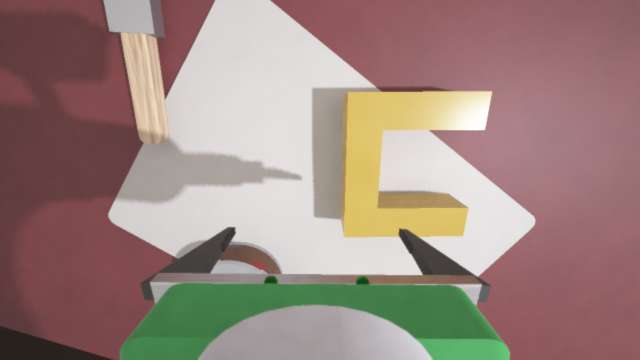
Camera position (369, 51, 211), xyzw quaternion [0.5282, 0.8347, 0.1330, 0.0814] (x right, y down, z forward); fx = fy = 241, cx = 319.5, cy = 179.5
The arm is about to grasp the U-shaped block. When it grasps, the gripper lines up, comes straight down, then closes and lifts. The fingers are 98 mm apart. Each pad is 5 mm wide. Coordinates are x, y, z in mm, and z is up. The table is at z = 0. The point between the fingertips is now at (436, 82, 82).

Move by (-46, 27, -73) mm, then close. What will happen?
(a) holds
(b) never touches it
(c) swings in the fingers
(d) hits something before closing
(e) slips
a
